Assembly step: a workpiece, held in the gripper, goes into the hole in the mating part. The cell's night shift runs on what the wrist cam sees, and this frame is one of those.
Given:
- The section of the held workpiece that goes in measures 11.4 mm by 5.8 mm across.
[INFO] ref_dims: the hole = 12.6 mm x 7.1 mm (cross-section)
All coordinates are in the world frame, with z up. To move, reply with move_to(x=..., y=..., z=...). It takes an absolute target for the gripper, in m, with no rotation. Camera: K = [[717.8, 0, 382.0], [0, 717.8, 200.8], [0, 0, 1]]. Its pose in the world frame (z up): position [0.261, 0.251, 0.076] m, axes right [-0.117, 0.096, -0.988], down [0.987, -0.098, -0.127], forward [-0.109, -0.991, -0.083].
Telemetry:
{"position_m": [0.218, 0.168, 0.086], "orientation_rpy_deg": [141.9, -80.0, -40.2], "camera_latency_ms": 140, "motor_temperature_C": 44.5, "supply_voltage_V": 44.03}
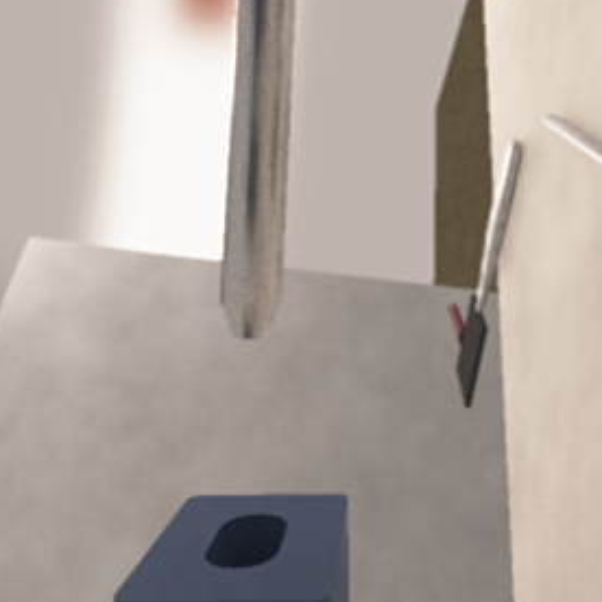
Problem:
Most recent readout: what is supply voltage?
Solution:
44.03 V

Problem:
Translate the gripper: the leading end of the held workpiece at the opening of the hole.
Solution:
move_to(x=0.237, y=0.174, z=0.083)

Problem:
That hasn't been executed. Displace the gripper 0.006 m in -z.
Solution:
move_to(x=0.218, y=0.168, z=0.080)
